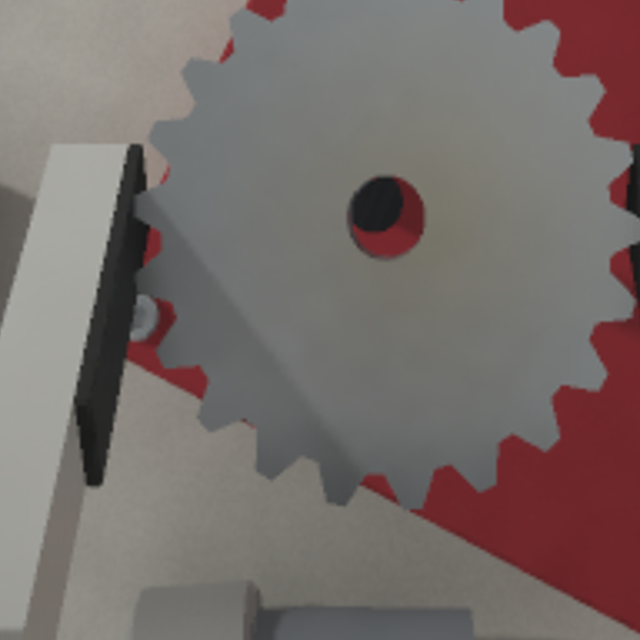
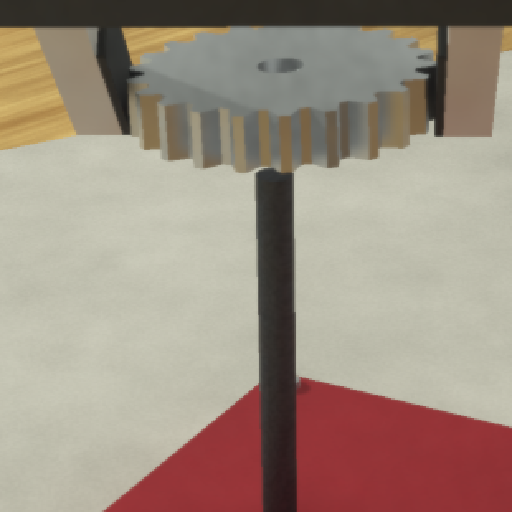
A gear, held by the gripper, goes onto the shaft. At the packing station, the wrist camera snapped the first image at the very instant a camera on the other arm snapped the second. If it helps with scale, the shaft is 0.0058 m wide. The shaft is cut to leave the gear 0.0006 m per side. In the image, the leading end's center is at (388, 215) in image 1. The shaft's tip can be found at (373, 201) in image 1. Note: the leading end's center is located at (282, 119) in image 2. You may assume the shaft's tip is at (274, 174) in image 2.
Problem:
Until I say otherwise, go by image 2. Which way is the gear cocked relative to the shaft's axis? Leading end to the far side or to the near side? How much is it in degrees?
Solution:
1° to the near side
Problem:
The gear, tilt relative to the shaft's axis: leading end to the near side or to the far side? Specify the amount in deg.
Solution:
1° to the near side
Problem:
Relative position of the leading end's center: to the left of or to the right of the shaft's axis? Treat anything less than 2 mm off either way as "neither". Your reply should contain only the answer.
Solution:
neither
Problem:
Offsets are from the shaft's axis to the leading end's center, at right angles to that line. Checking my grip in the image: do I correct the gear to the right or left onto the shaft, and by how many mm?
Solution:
Left, 1.4 mm
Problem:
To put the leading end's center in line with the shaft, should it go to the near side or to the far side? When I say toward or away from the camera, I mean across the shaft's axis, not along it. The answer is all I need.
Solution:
Far side
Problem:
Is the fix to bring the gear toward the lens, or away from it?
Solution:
Away from the lens, 1.2 mm.
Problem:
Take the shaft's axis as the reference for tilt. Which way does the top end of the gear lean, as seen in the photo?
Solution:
Left
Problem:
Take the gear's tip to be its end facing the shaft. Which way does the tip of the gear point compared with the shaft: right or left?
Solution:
Right
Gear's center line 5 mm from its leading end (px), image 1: (387, 216)
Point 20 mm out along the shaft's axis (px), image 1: (371, 206)
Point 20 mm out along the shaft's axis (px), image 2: (272, 43)
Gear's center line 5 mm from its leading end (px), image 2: (281, 86)
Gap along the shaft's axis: 9.0 mm
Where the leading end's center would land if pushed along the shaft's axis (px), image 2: (283, 177)
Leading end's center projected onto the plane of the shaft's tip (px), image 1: (388, 213)
